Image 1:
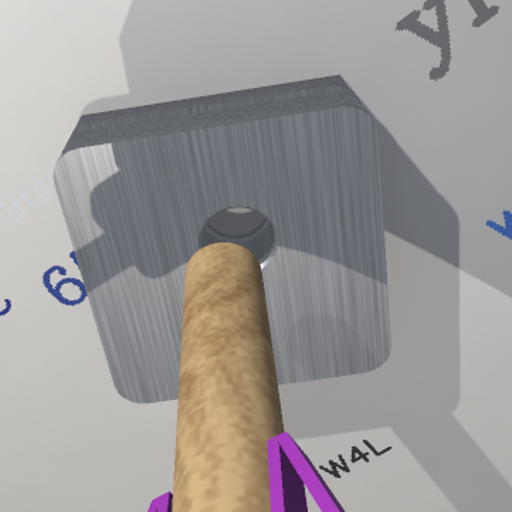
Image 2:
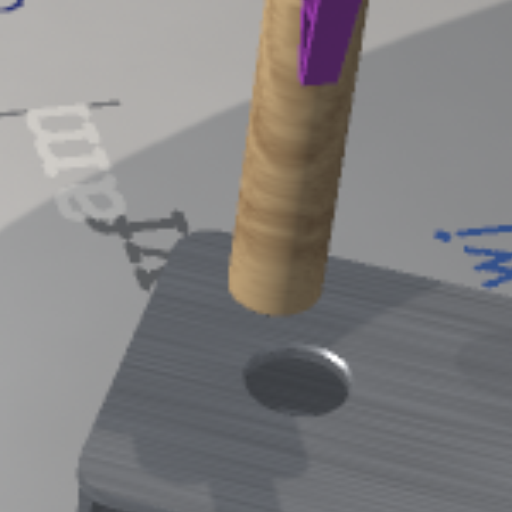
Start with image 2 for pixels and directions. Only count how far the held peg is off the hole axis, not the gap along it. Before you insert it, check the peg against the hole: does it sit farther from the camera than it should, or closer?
Closer
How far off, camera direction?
3.0 mm too close to the camera.
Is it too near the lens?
Yes
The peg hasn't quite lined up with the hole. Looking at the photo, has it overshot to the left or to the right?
It has overshot to the left.
